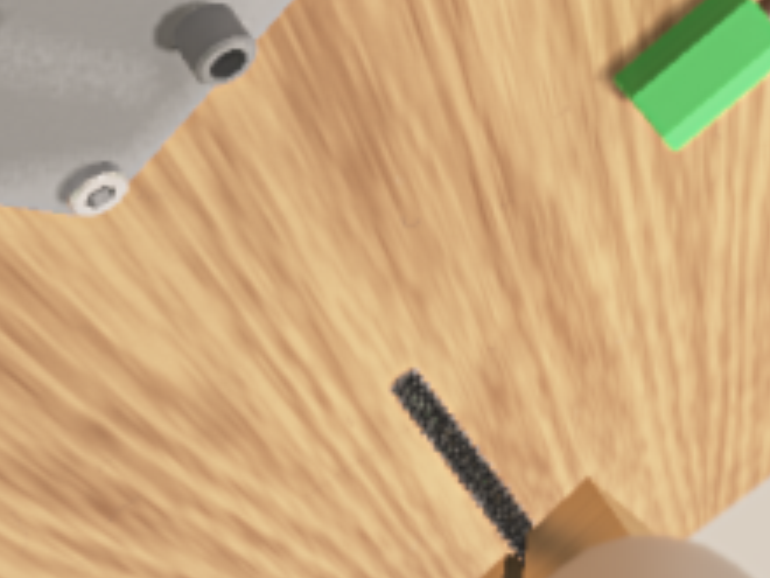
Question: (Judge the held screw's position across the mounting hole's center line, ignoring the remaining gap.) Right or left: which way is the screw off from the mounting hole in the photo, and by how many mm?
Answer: Left, 2 mm
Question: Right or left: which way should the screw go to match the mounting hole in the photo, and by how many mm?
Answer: Right, 2 mm
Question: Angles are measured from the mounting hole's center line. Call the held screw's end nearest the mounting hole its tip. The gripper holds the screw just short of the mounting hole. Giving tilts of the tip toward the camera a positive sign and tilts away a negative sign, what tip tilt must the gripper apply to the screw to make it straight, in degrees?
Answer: -8°
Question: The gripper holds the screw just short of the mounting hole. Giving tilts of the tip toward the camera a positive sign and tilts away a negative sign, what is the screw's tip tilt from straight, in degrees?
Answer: +8°
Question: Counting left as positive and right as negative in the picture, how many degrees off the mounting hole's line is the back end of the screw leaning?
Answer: -3°
